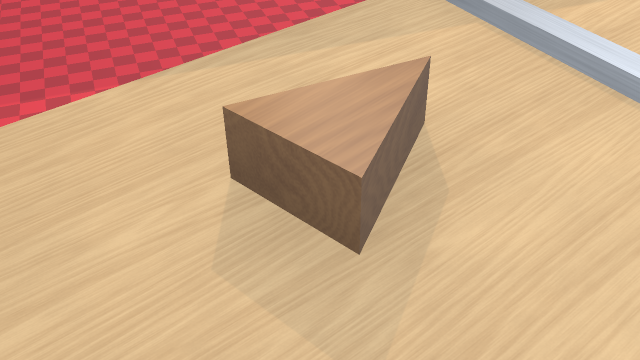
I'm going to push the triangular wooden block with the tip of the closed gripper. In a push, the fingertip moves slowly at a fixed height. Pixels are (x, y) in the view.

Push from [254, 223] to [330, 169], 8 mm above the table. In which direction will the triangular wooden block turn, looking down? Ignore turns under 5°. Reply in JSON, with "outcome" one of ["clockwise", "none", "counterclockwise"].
{"outcome": "none"}
